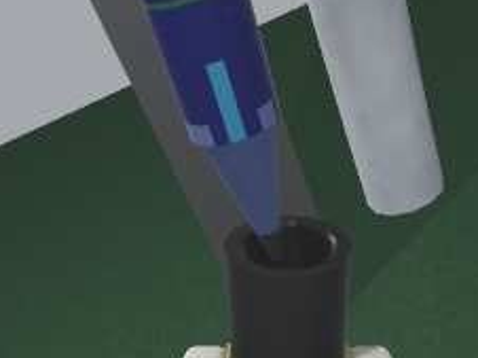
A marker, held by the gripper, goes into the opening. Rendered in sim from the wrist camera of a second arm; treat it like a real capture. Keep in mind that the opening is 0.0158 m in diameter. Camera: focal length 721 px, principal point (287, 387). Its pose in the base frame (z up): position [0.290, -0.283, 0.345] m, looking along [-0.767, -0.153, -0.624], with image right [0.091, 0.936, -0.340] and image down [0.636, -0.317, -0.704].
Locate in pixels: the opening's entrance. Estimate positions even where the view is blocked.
(287, 244)

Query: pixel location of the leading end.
(276, 258)

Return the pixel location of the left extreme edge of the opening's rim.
(241, 244)

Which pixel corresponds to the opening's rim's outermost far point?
(287, 222)

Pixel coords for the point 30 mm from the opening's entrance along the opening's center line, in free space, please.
(287, 56)

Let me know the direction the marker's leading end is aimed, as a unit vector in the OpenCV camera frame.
[0.25, 0.72, 0.65]

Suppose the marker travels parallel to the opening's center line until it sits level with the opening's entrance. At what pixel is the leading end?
(277, 269)

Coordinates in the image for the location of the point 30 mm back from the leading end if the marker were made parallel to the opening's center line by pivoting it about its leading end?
(274, 59)

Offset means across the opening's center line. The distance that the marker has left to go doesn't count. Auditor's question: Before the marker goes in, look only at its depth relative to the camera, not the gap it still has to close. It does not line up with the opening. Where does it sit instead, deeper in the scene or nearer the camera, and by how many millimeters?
Nearer the camera, 8.3 mm

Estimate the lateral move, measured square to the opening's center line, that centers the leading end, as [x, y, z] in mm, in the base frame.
[-8.1, 2.3, -0.8]

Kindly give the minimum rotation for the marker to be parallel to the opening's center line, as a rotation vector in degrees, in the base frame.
[-15, -1, 0]

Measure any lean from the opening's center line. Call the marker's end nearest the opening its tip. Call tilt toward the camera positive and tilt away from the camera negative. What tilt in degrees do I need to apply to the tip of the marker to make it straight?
+2°

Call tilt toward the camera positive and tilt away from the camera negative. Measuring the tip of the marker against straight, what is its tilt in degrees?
-2°

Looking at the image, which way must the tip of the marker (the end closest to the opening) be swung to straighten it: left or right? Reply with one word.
left

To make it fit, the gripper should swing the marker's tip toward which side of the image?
Left

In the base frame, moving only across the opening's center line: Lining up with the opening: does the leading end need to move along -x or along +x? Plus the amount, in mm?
-x, 8.1 mm

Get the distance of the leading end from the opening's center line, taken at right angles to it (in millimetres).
8.5 mm
